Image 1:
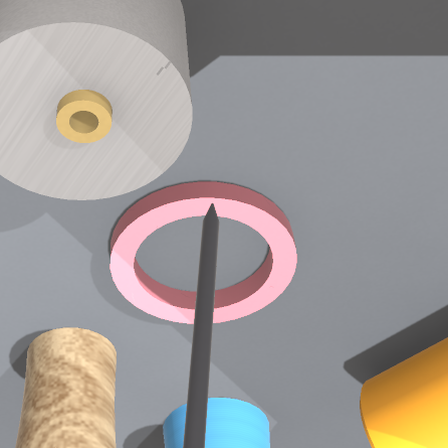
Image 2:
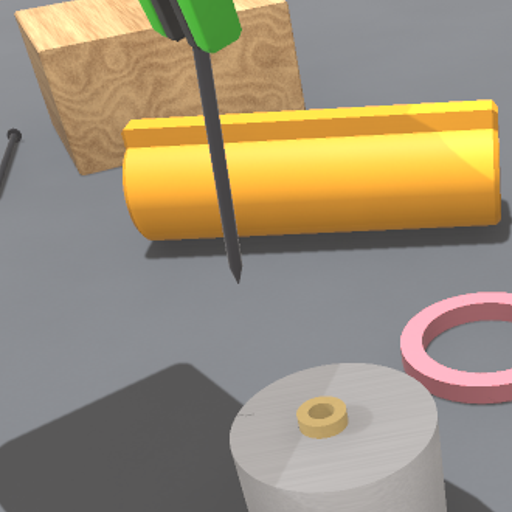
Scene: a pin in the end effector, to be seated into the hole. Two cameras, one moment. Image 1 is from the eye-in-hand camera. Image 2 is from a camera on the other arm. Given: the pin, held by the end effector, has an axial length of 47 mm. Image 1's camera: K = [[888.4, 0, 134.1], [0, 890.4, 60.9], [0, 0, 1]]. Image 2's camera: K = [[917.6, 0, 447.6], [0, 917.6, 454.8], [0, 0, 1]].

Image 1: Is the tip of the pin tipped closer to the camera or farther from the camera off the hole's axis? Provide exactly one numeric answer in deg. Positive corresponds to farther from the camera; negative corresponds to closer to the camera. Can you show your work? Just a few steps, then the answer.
Tip at (212, 203)
20 mm back along its center line: (200, 356)
If it were straight, that would be at (227, 355)
The difference has a component of 1.6 px farther from the camera
At about 6.46 px/mm, that's 1.6 / 6.46 = 0.2 mm
Its tail end leans asin(0.2 / 20) = 1° that way, so its tip points closer to the camera
Answer: -1
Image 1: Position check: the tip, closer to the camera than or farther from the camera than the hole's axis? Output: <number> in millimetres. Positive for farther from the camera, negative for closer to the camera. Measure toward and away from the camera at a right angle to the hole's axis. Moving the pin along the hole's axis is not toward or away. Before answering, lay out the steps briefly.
Image 1: tip at (212, 203), hole at (83, 122)
Image 2: tip at (238, 283), hole at (321, 411)
Let g be the gap along the axis, d the offset away from image 1's camera, and s the offset to the right in image 1
s ≈ 15.3 mm
In image 1 it looks 8.2 mm out along the axis: 0.64 g + 0.76 d - 0.08 s = 8.2
In image 2 it looks -7.9 mm across the axis (right is positive): 0.87 d - 0.5 s = -7.9
Solving: g = 15.1 mm, d = -0.3 mm
Answer: -0.3
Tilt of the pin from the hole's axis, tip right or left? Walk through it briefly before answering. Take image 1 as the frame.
Tip at (212, 203)
20 mm back along its center line: (200, 356)
If it were straight, that would be at (227, 355)
The difference has a component of 26.4 px left
At about 10.52 px/mm, that's 26.4 / 10.52 = 2.5 mm
Its tail end leans asin(2.5 / 20) = 7° that way, so its tip points right
Answer: right
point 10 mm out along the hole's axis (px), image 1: (80, 176)
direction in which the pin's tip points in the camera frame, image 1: [0.13, -0.60, 0.79]
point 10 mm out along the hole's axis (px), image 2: (309, 352)
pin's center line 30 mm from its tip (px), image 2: (204, 69)
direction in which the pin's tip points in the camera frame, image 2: [-0.03, 0.71, 0.71]
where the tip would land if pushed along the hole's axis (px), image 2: (259, 370)
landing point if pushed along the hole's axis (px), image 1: (204, 118)
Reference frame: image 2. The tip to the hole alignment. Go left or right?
right
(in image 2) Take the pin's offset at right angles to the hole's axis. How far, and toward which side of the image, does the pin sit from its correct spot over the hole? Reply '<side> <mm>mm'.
left 7.4mm
